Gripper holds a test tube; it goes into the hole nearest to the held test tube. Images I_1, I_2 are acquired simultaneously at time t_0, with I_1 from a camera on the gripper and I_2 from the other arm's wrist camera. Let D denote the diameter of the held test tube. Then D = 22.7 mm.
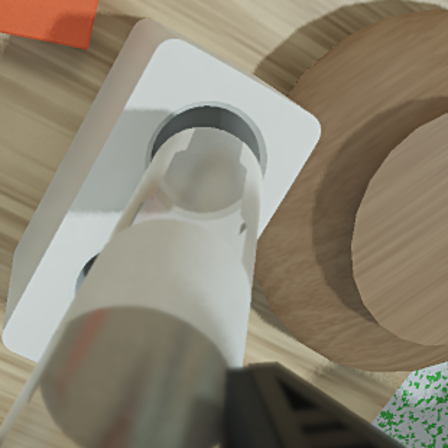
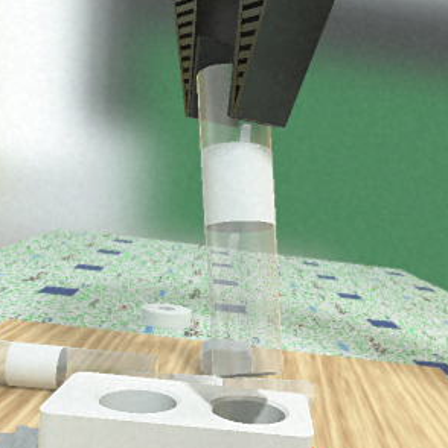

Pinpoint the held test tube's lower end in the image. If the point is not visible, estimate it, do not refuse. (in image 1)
[206, 180]

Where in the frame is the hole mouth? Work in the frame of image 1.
[207, 162]

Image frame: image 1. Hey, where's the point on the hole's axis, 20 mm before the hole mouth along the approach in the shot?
[226, 191]

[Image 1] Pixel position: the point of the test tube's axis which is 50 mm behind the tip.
[167, 299]

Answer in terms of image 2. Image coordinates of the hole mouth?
[249, 409]

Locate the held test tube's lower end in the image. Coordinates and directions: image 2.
[248, 375]

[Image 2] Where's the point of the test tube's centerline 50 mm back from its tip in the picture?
[240, 222]

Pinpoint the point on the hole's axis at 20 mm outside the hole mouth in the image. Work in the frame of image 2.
[256, 350]

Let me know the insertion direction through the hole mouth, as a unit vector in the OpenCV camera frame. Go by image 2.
[-0.14, 0.97, 0.22]

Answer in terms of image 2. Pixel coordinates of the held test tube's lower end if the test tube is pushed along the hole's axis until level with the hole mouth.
[244, 406]

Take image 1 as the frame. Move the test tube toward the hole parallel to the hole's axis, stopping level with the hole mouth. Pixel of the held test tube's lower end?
[196, 165]

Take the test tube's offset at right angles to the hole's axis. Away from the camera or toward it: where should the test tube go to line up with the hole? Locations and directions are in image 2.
Toward it

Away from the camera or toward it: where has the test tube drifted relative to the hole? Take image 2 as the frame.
Away from it

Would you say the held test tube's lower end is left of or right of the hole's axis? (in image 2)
Left

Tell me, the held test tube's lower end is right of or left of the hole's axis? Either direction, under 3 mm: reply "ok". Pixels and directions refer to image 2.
ok

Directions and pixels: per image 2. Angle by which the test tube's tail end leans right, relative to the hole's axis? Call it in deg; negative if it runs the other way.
-10

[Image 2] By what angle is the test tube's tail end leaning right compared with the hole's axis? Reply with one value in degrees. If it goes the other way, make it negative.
-10

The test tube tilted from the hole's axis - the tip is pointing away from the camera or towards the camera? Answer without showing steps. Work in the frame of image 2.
Towards

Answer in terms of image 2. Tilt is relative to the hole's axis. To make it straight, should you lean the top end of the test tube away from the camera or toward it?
toward

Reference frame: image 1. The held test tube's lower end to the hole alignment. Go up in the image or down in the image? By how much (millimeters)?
Up, 1 mm

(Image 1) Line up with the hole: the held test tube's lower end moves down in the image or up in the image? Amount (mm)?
Up, 1 mm

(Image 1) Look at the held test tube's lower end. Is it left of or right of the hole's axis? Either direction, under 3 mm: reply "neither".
neither
